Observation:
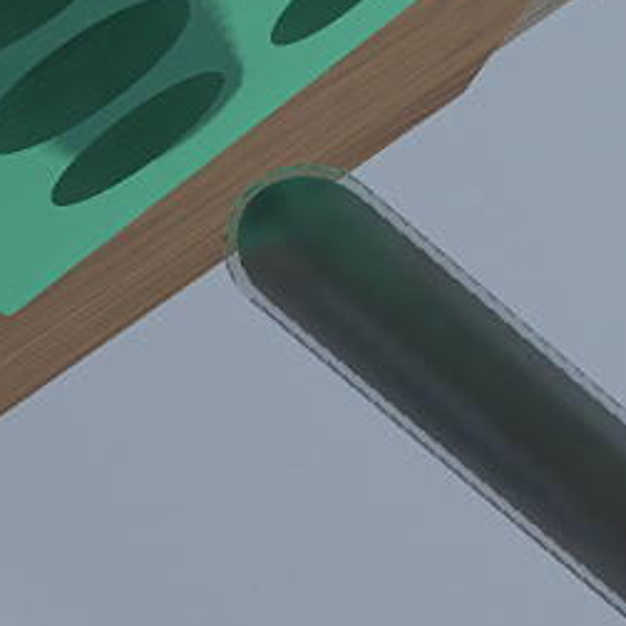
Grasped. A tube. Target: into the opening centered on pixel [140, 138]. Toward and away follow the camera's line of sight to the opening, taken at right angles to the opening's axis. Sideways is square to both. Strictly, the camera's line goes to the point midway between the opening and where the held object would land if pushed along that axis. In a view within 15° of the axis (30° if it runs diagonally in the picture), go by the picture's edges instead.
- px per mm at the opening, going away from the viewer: 3.6
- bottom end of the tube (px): (248, 190)

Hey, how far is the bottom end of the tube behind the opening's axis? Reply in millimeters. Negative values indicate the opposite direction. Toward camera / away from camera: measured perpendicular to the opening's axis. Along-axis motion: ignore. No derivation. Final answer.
8.9

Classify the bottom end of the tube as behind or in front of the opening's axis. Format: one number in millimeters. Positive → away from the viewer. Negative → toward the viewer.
8.9

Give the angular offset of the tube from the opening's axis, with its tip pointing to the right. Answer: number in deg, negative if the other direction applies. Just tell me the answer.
-6

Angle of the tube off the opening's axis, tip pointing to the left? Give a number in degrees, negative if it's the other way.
6
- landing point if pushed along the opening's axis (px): (194, 133)

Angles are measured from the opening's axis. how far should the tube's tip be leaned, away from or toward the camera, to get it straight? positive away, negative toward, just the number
+3°

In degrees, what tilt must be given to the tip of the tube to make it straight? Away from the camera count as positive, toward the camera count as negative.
+3°
